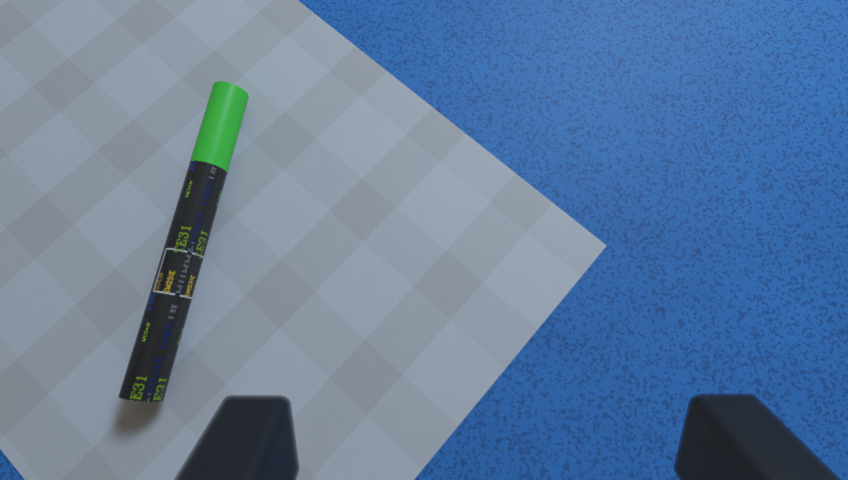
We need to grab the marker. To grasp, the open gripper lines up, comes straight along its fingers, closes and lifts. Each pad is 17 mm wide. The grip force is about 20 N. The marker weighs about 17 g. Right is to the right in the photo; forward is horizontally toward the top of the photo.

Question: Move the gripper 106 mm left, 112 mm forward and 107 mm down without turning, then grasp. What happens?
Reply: It's held firmly, and lifts cleanly.

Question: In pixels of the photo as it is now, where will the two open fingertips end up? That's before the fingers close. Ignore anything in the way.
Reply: (146, 136) and (287, 135)

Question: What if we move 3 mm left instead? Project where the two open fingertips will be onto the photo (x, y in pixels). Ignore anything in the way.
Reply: (275, 436) and (660, 435)
